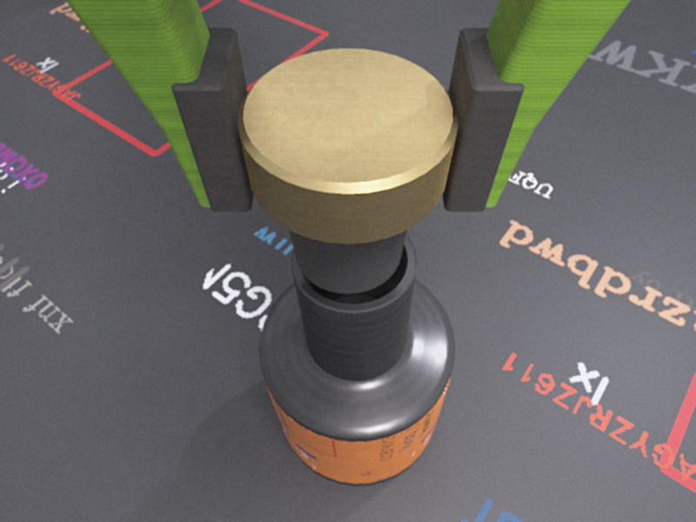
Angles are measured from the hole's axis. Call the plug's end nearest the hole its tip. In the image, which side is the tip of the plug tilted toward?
Left

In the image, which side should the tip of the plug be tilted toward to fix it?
Right

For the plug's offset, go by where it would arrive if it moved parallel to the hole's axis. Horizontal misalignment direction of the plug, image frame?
left

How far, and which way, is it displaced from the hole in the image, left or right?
1.2 mm left

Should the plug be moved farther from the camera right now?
Yes

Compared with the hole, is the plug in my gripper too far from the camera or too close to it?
It's too close to the camera.
